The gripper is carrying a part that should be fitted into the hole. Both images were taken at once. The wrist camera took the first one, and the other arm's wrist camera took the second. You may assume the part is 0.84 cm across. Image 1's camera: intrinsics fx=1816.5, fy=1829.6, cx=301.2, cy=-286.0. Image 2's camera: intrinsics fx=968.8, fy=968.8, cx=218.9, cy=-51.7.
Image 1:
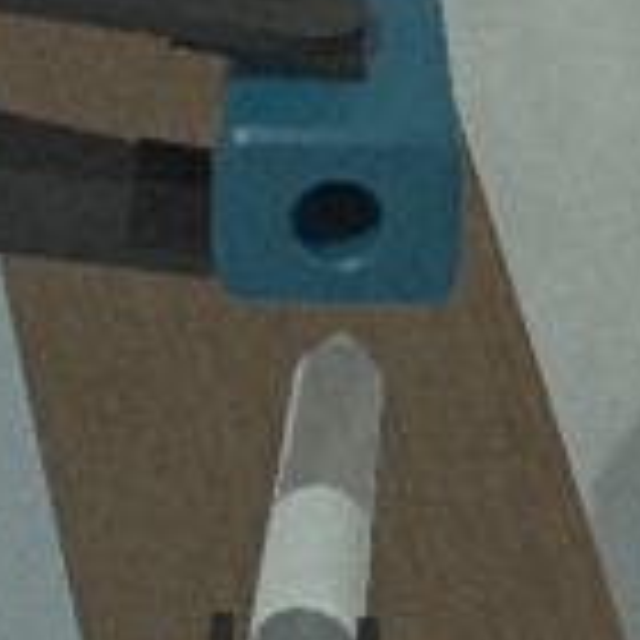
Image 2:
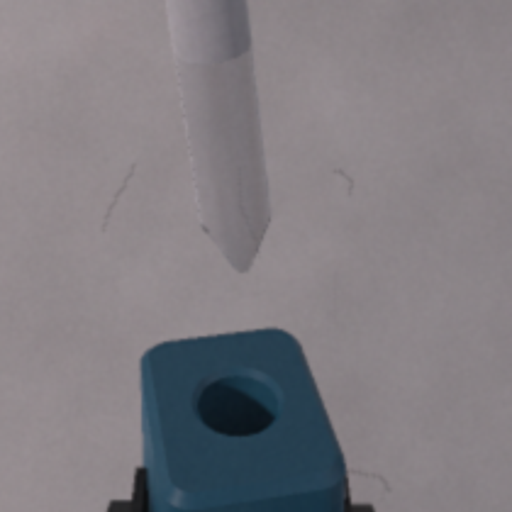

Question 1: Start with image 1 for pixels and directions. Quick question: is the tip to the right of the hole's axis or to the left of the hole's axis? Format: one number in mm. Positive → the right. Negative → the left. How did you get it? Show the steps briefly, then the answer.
Tip at (343, 342), hole at (337, 225)
Gap along the axis ≈ 19.0 mm
Pushed straight in, it lands at (342, 229)
Its miss has a component of 4.5 px to the right
Scale that way ≈ 9.21 px/mm
Offset = 4.5 / 9.21 = 0.5 mm
Answer: 0.5
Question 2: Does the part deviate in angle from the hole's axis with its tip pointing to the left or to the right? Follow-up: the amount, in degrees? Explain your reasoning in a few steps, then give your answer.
Tip at (343, 342)
30 mm back along its center line: (319, 531)
If it were straight, that would be at (346, 573)
The difference has a component of 26.0 px to the left
At about 12.09 px/mm, that's 26.0 / 12.09 = 2.2 mm
Its tail end leans asin(2.2 / 30) = 4° that way, so its tip points to the right
Answer: Right, 4°
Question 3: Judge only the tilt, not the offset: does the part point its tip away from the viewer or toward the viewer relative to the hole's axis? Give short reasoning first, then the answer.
If it were straight, the part would be seen about 37° from end-on
It's seen about 30° from end-on
Its tail end leans 37 - 30 = 7° toward the viewer, so its tip points away from the viewer
Answer: Away
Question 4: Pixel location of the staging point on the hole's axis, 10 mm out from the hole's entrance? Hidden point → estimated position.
(338, 281)
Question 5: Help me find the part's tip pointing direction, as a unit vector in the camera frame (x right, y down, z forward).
[0.09, -0.18, 0.98]
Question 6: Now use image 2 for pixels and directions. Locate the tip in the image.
(242, 266)
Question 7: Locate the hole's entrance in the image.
(238, 400)
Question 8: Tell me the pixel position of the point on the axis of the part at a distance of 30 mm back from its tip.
(212, 45)
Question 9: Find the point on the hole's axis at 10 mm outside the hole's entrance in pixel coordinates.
(238, 333)
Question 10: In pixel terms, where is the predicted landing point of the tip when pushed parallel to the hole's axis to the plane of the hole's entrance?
(241, 396)
